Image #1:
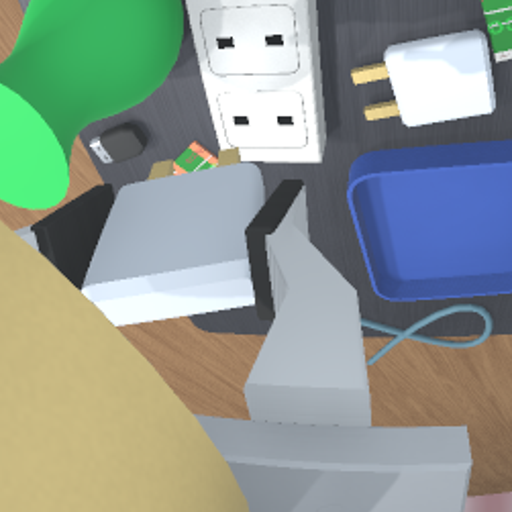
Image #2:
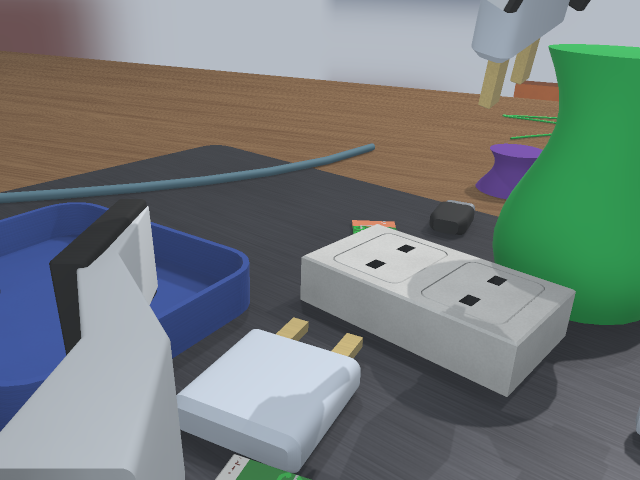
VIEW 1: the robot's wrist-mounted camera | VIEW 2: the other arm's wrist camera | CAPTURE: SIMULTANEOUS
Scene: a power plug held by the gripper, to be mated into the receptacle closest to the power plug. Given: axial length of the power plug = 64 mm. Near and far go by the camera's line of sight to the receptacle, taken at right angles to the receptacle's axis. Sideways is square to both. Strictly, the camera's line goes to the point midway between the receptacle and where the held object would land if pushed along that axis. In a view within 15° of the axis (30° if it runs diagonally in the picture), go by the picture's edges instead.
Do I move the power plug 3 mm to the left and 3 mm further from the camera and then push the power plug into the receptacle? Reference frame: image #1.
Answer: No. That move goes the wrong way. Swing the power plug's back end 5° to the left and 18° further from the camera, pivoting on its tip. Move the power plug 3 mm to the left and 3 mm nearer to the camera. Then guide it straight in.
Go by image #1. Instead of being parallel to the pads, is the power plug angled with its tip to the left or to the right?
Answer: Left
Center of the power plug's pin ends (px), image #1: (196, 159)
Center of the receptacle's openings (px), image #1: (249, 41)
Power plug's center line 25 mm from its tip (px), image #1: (187, 202)
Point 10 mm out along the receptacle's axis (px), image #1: (243, 52)
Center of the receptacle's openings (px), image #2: (483, 290)
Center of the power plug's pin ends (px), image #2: (504, 92)
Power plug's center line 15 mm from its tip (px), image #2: (515, 48)
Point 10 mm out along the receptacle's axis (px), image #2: (487, 266)
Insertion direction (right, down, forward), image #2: [-0.04, 0.91, 0.41]
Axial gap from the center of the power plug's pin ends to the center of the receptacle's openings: 72 mm
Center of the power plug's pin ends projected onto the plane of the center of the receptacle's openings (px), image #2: (473, 286)
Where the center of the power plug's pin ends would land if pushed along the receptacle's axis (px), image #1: (251, 50)
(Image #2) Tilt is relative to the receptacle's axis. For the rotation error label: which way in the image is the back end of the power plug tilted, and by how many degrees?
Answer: Right, 5°
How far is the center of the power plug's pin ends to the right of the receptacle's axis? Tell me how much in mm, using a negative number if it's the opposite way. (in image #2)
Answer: -4
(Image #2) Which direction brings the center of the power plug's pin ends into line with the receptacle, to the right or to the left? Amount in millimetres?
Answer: Right, 4 mm
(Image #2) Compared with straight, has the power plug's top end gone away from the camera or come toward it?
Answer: Toward
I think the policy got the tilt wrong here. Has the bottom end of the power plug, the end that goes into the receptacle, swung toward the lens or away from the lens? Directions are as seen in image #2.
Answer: away
